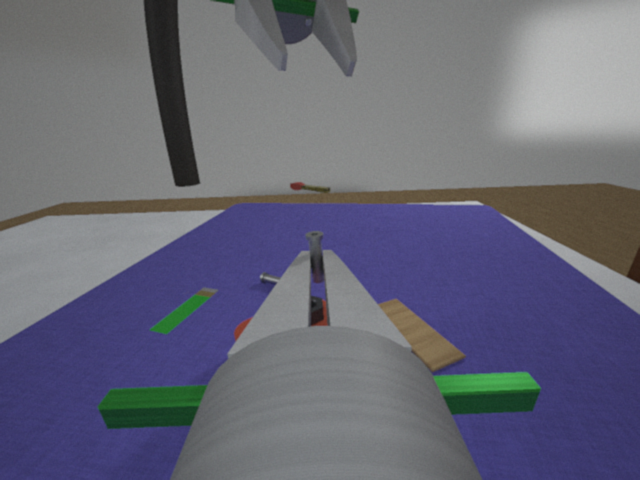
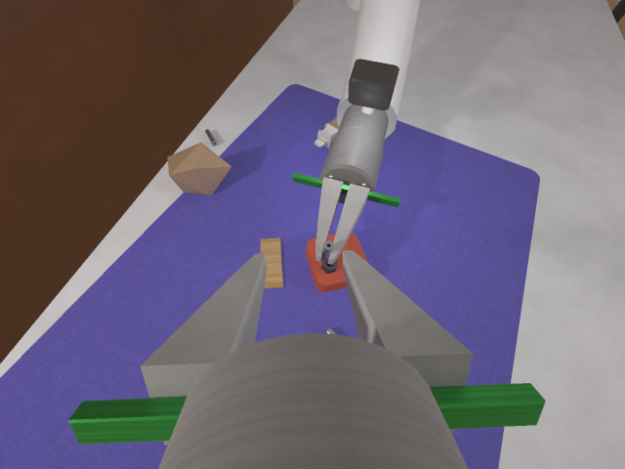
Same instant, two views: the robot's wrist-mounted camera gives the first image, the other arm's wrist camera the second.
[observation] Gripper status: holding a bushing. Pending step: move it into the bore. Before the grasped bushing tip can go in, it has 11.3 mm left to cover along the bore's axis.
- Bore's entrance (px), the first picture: (309, 303)
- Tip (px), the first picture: (318, 280)
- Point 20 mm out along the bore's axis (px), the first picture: (307, 270)
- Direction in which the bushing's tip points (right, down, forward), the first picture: [0.08, 0.92, 0.37]
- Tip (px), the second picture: (324, 259)
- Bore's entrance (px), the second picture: (330, 262)
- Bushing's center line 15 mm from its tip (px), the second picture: (326, 251)
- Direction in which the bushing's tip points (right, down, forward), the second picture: [-0.09, 0.50, 0.86]
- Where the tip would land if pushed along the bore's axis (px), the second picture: (323, 265)
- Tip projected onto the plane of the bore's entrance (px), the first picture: (319, 298)
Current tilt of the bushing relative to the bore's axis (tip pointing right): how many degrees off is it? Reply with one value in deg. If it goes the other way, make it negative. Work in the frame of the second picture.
-2.2
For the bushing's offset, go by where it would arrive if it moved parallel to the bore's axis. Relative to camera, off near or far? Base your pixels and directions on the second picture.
Near
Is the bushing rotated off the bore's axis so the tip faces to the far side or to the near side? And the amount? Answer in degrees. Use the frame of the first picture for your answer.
0.4° to the near side
